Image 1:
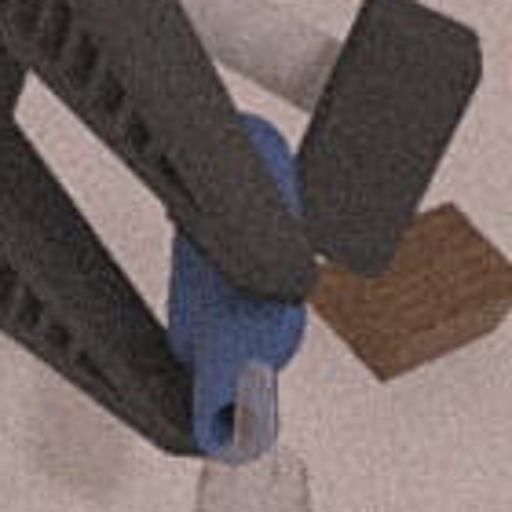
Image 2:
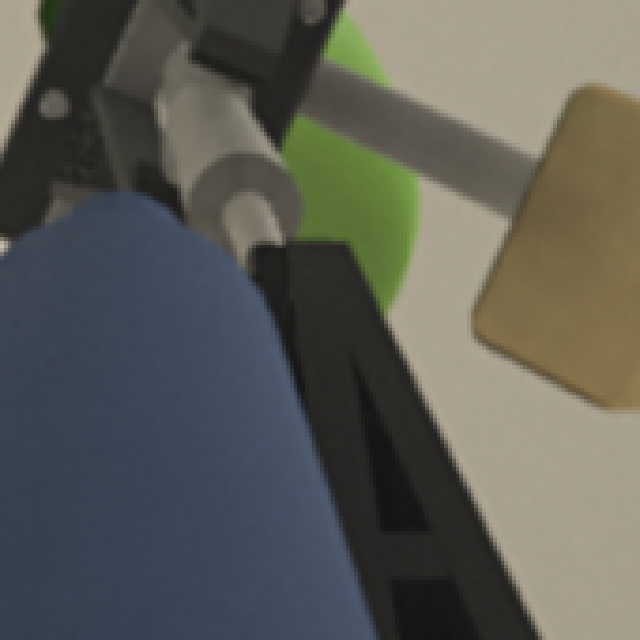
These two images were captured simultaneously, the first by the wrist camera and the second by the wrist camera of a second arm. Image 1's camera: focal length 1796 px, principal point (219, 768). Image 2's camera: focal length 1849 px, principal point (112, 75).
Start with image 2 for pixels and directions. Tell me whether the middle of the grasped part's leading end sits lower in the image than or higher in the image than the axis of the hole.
lower
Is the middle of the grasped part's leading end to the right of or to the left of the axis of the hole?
right
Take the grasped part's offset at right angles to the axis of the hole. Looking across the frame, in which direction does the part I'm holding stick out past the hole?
To the right.
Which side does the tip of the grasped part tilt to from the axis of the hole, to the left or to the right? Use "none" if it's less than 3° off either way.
none
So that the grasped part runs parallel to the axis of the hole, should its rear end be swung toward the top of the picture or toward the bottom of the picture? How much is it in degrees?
1° up
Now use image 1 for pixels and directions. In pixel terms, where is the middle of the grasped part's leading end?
(255, 375)
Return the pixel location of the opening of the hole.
(236, 426)
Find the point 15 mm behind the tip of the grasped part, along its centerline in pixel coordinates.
(254, 440)
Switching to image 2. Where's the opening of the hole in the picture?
(118, 259)
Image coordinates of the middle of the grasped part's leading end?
(266, 261)
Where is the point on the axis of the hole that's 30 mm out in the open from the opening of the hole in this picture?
(121, 189)
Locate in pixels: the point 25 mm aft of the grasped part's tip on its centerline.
(244, 209)
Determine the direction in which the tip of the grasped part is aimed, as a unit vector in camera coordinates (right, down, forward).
[-0.01, 0.08, -1.00]
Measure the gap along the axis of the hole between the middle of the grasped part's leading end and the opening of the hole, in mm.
11.9
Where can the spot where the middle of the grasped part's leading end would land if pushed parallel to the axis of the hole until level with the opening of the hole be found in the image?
(278, 295)
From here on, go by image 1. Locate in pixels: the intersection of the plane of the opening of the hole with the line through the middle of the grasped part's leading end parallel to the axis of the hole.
(255, 330)
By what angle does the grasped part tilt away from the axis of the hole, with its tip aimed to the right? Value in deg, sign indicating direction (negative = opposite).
1
